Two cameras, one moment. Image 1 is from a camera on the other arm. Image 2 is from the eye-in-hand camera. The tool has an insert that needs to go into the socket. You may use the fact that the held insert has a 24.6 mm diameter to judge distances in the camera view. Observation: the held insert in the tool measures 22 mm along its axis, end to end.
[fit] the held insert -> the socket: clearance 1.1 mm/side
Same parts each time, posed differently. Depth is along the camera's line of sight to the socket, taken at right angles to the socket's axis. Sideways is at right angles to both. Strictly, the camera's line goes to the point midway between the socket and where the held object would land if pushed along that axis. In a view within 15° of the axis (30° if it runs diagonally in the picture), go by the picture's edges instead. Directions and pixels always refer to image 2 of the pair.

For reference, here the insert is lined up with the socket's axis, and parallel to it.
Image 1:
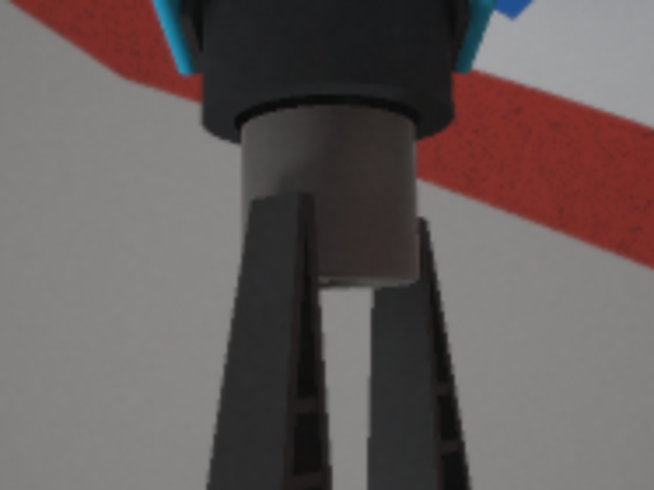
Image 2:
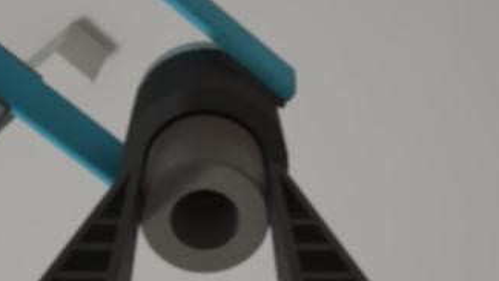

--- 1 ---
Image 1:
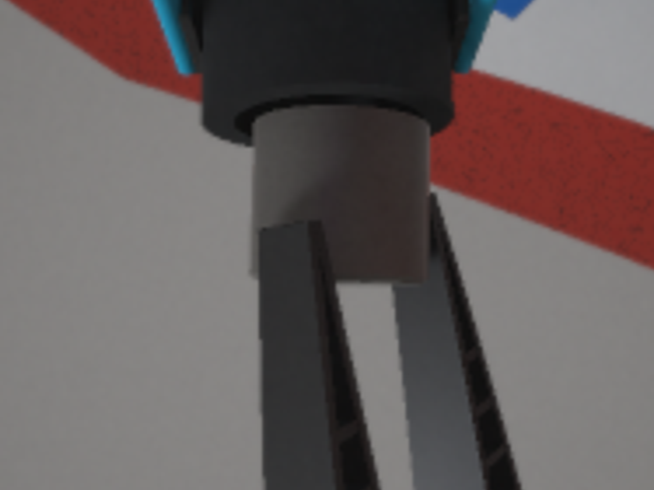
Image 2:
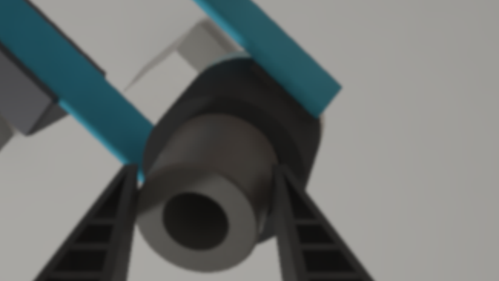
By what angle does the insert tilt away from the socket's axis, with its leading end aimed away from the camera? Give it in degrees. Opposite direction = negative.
-3

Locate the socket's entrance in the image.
[222, 175]

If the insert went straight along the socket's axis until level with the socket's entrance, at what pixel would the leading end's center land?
[222, 165]

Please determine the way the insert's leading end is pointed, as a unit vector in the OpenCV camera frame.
[0.22, -0.49, 0.84]

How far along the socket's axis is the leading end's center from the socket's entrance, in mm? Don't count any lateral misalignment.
1.0 mm

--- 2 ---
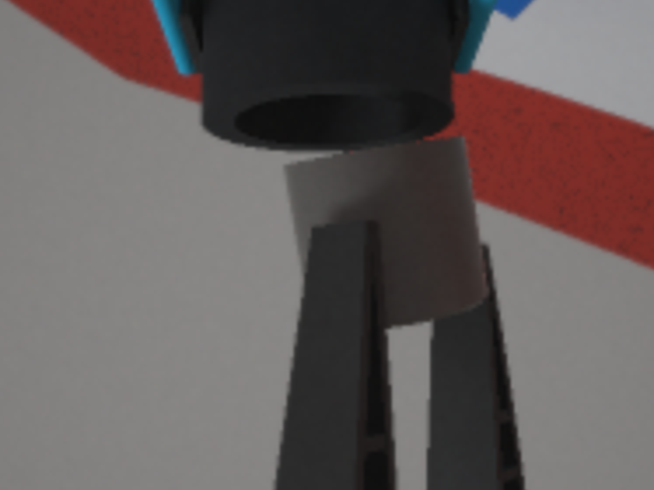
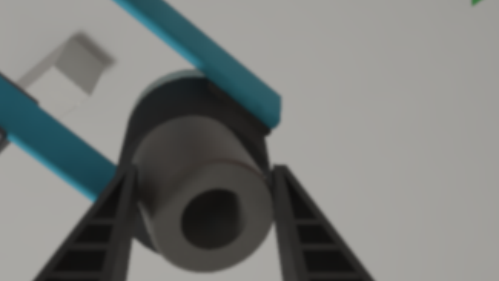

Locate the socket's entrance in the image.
[193, 193]

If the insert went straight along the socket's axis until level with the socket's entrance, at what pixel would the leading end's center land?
[188, 159]

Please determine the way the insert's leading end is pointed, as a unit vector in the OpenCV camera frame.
[-0.26, -0.44, 0.86]

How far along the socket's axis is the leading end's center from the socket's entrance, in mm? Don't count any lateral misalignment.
5.7 mm
